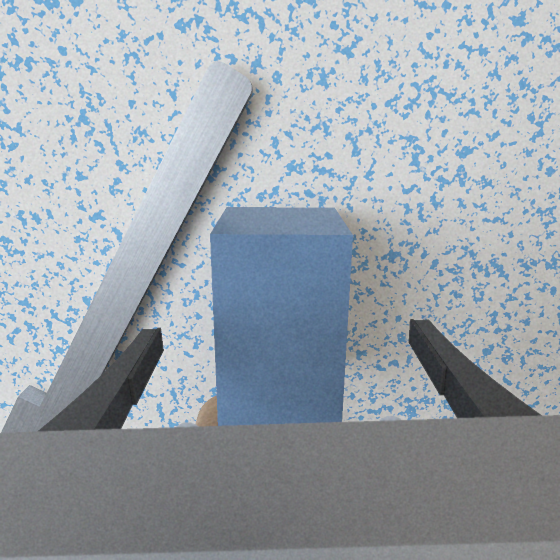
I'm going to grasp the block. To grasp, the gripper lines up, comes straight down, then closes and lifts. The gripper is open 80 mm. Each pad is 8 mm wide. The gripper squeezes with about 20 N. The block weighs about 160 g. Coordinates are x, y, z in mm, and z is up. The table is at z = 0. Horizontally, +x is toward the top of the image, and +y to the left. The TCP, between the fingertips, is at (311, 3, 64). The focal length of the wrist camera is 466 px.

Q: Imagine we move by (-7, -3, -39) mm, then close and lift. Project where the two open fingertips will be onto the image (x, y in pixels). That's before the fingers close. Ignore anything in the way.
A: (192, 311) and (388, 304)

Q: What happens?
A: It's held firmly, and lifts cleanly.

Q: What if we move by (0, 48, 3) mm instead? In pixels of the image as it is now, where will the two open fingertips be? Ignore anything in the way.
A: (10, 343) and (261, 335)

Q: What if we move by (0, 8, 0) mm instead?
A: (139, 339) and (385, 330)

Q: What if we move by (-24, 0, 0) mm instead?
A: (168, 403) and (402, 395)

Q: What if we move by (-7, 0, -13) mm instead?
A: (172, 341) and (397, 333)

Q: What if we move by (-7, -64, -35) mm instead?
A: (344, 316) and (544, 309)

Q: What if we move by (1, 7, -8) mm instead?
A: (146, 326) and (380, 318)
